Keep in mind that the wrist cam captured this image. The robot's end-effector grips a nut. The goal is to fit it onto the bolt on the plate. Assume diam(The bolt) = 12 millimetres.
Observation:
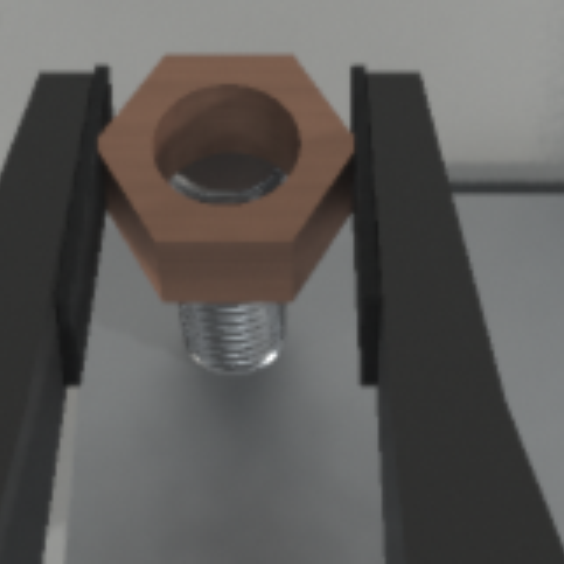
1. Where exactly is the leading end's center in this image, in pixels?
[230, 209]

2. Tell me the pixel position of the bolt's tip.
[223, 141]

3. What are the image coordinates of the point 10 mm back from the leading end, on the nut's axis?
[226, 144]

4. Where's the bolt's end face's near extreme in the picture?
[226, 192]

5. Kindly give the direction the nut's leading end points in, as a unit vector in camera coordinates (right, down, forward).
[0.00, 0.59, 0.81]

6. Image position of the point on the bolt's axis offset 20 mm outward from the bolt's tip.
[215, 1]

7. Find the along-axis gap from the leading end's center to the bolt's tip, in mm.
1.5 mm

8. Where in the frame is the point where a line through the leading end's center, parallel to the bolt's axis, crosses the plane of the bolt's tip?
[230, 219]

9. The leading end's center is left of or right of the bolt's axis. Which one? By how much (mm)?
Right, 0.2 mm

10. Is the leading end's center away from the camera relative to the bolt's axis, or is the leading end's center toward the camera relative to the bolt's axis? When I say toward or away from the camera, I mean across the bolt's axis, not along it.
Toward

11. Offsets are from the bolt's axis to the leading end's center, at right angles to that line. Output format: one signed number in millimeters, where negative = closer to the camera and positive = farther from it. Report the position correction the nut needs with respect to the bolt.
8.6

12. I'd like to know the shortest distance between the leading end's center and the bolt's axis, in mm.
8.6 mm
